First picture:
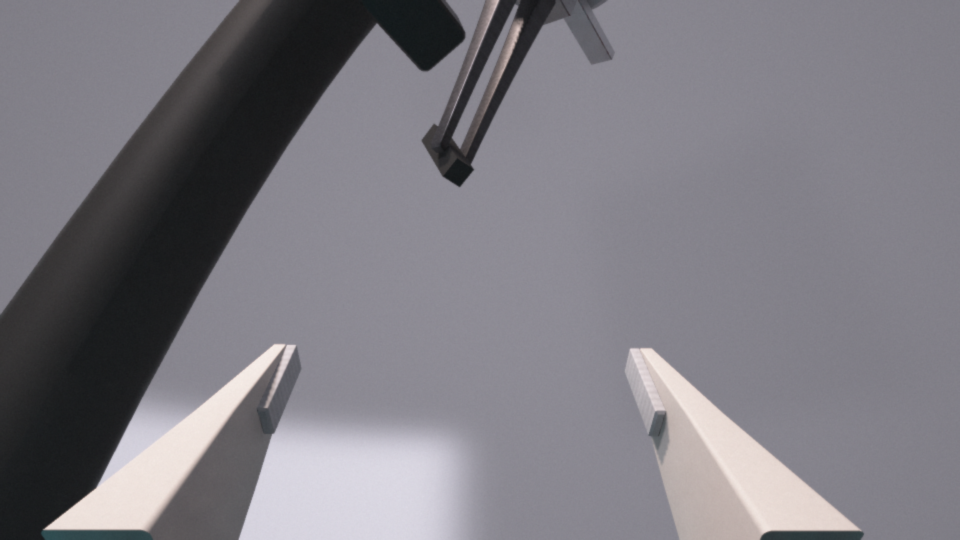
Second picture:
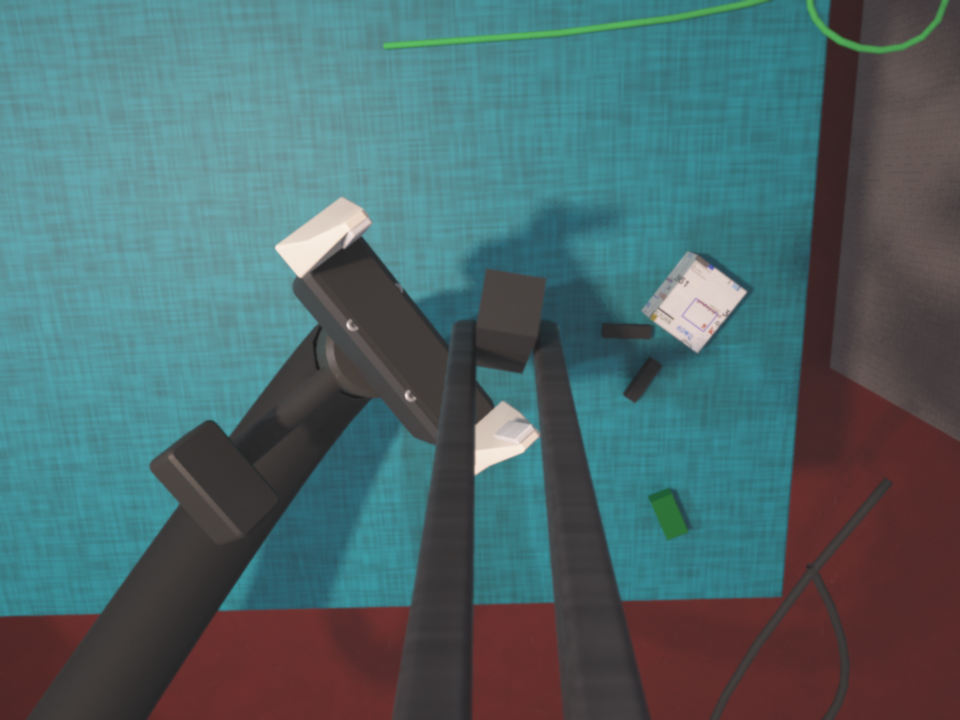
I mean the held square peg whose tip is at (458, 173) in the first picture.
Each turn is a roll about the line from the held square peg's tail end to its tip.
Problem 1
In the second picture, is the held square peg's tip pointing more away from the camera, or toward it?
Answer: away

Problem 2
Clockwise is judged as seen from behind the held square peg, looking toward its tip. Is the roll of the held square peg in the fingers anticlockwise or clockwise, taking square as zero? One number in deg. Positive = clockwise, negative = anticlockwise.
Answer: 9

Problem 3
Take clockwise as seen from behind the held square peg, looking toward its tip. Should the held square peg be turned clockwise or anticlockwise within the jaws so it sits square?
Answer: anticlockwise

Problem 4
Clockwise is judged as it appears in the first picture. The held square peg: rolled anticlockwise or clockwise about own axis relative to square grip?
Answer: anticlockwise

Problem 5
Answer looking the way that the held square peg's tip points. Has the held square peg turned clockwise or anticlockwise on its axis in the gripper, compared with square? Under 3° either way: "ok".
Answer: clockwise
